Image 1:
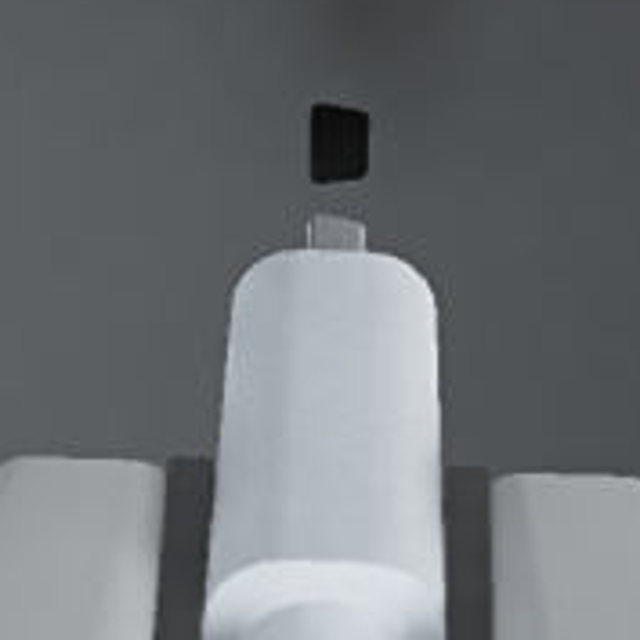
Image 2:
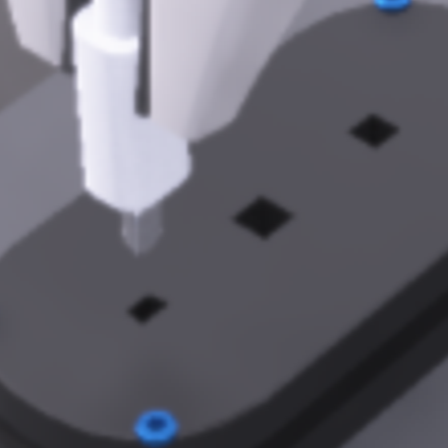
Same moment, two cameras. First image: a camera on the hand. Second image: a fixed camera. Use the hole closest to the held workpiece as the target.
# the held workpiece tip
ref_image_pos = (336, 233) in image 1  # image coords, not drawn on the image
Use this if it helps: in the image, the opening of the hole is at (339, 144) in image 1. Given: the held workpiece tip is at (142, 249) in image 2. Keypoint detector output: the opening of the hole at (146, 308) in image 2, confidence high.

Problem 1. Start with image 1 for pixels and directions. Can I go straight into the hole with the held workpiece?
Yes. It's lined up and straight, so push it straight in.
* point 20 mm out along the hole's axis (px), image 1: (332, 353)
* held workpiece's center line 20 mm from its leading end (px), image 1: (329, 470)
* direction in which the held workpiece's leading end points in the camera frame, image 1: [-0.02, -0.61, 0.79]
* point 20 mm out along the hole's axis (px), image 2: (137, 177)
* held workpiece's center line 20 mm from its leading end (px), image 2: (133, 115)
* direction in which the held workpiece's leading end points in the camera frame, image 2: [0.01, 0.74, 0.68]
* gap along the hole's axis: 0.92 cm
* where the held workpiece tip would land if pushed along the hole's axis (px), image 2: (146, 308)
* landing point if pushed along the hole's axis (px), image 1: (339, 144)
